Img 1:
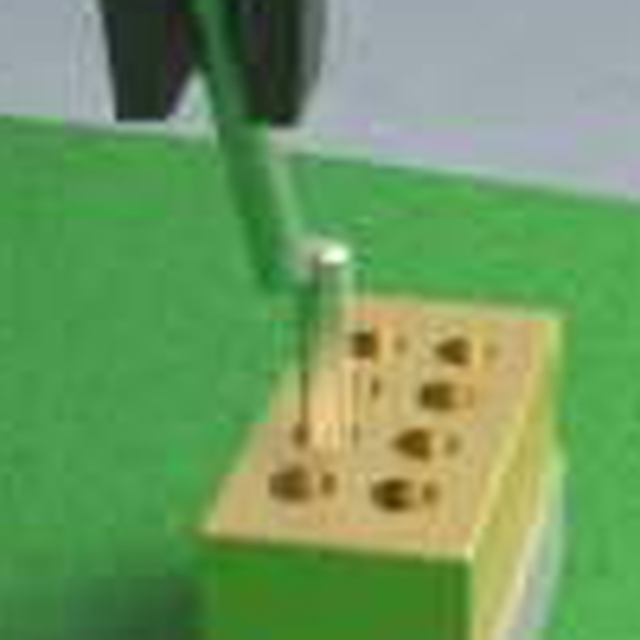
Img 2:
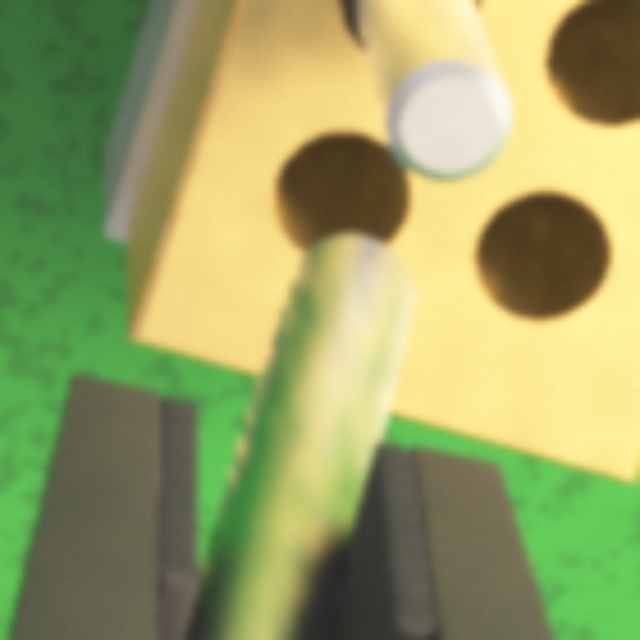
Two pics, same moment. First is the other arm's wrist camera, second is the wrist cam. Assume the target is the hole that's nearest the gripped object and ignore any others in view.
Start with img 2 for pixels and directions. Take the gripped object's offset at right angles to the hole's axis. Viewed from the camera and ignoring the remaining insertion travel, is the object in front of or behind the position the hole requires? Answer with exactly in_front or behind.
in_front
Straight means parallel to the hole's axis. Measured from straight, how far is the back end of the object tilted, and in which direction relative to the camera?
6°, away from the camera
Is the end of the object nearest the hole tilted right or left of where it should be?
right
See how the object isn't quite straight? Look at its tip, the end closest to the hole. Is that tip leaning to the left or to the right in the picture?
Right
